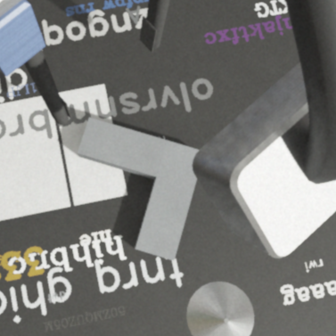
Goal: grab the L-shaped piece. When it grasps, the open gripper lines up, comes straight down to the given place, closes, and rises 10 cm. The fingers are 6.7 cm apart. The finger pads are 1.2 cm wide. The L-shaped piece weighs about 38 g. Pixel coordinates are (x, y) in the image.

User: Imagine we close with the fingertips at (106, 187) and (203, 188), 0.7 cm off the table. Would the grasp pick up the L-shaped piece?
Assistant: Yes.
